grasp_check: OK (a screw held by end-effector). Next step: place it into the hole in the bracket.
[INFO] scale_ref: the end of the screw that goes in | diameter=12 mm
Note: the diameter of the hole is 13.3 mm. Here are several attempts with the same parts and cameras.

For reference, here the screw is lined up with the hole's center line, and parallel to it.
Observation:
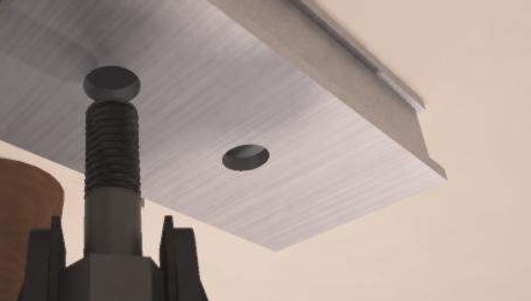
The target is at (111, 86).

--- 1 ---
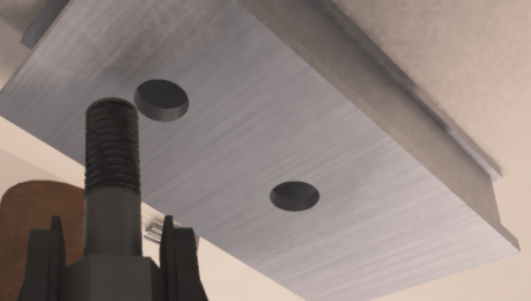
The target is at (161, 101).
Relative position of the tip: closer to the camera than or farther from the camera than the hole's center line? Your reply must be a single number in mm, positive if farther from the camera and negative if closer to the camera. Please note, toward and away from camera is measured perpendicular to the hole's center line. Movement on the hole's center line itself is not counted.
-1.6

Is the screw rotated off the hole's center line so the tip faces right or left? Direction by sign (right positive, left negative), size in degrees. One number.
-12

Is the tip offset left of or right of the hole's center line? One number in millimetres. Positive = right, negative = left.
-10.3

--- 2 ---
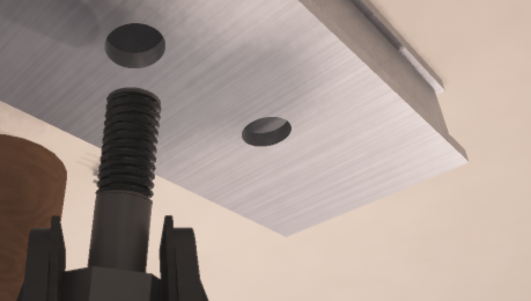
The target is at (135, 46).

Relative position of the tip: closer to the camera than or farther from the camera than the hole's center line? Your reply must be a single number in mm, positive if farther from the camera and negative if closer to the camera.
4.0

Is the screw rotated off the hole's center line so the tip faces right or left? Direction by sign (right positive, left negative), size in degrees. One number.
7

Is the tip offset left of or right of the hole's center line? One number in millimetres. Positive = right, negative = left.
-0.5

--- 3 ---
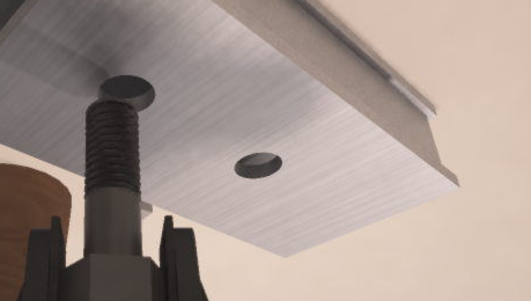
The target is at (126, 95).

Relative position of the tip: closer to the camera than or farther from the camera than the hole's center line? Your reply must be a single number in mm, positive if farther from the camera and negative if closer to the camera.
-0.1

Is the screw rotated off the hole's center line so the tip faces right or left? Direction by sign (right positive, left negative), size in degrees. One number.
0

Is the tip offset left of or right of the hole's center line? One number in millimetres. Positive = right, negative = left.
-3.3

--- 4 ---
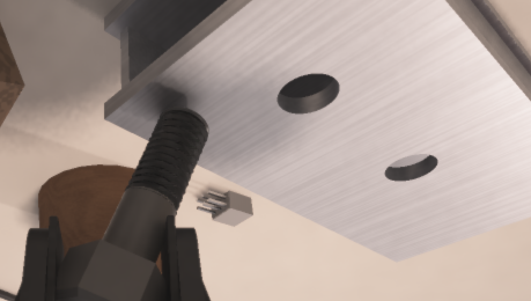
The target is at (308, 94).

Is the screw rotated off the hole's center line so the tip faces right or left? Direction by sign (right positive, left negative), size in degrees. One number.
21

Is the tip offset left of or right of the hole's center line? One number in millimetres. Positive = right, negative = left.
-27.4

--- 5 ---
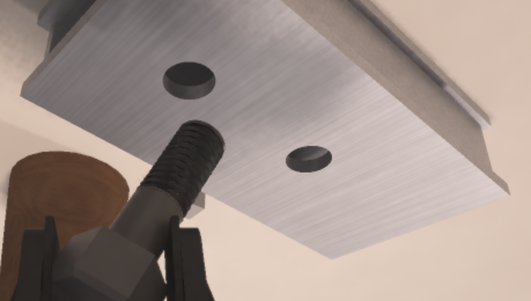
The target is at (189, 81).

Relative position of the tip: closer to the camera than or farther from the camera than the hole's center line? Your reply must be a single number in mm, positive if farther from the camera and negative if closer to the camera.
-2.2

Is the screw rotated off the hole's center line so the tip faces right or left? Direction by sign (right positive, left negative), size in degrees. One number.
23

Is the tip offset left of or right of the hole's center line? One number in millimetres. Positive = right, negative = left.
3.7

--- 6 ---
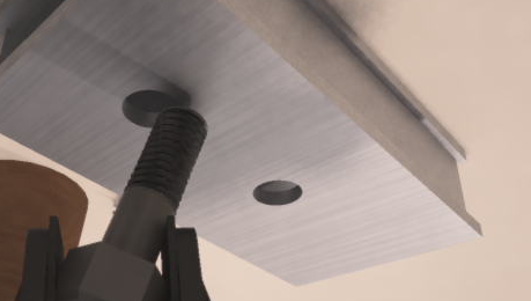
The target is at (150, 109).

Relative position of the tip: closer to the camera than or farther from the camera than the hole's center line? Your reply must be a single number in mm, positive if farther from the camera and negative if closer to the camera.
0.5

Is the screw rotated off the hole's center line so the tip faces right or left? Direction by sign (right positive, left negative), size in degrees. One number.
16

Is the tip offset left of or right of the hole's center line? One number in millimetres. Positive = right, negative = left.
7.6

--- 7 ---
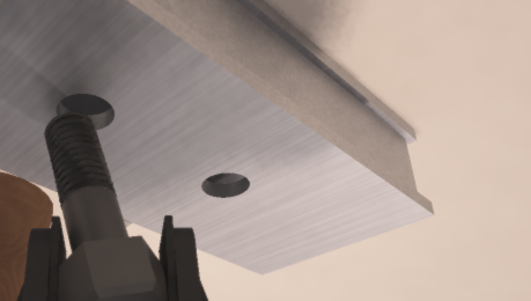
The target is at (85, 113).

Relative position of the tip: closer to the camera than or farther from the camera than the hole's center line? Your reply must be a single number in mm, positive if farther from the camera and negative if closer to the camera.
3.6

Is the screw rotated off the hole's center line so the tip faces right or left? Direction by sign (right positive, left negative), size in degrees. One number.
-14

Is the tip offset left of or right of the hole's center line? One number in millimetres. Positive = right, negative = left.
-3.2
